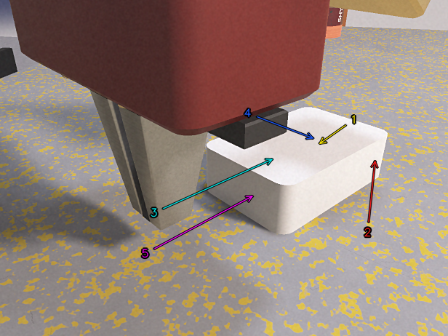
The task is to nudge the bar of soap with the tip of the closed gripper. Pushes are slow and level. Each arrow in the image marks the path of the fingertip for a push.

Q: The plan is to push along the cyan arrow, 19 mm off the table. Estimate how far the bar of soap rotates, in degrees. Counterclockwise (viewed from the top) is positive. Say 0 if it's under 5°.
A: 0

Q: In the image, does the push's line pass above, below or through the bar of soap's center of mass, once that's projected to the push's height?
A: Through it

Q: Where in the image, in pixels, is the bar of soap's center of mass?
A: (297, 160)

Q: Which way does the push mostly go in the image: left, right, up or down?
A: right

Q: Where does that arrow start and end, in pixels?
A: From (163, 208) to (272, 159)
